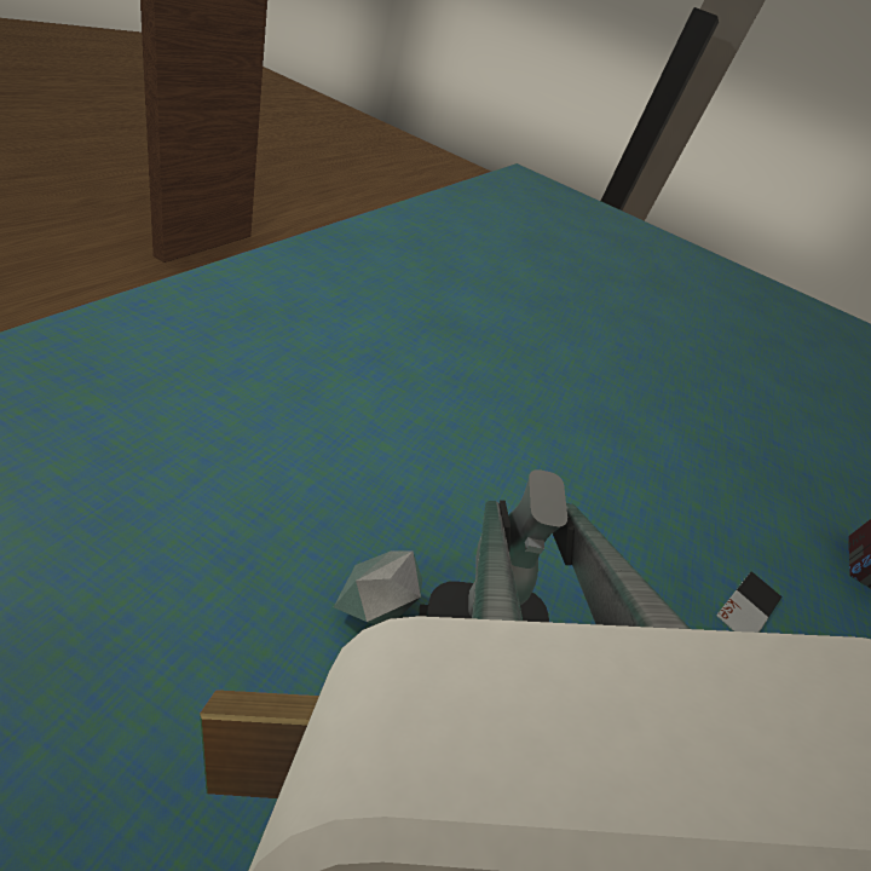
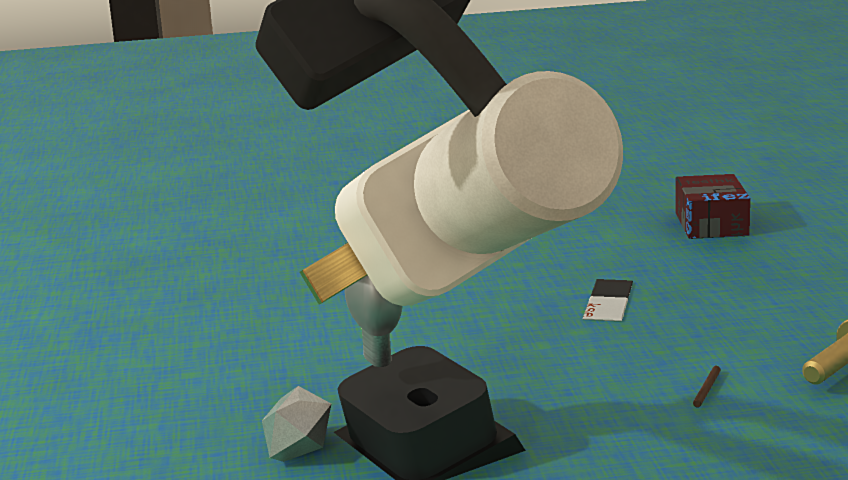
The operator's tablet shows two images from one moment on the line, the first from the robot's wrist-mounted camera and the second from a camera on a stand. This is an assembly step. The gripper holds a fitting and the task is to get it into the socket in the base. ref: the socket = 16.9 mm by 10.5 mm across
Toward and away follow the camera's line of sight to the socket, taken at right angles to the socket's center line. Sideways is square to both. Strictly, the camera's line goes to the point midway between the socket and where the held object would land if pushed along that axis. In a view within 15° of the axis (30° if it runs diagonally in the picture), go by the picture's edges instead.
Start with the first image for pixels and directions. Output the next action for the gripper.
Swing the fitting's back end 8° left and 4° farther from the camera, pivoting on its tip. Move the fitting 12.8 mm right and 22.2 mm closer to the camera. Then push it straight in.

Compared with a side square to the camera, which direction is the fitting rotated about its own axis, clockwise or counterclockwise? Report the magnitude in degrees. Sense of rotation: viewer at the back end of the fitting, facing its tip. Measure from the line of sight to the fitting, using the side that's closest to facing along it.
counterclockwise, 28°
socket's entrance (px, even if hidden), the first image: (489,683)
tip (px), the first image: (479,603)
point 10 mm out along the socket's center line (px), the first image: (493,670)
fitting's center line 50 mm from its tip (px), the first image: (522,537)
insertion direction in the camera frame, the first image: [-0.11, 0.76, 0.65]
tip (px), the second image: (377,359)
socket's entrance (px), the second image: (422,397)
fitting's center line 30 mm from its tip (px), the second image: (373,300)
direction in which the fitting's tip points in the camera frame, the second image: [0.04, 0.89, 0.45]
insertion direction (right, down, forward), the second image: [0.20, 0.88, 0.42]
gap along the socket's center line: 12.5 mm
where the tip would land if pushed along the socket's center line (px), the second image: (383,382)
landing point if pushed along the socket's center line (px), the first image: (474,620)

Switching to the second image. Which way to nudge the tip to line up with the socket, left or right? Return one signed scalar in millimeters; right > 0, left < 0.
+15.3

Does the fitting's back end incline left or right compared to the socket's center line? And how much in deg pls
right, 9°

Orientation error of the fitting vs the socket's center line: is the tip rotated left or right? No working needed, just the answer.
left
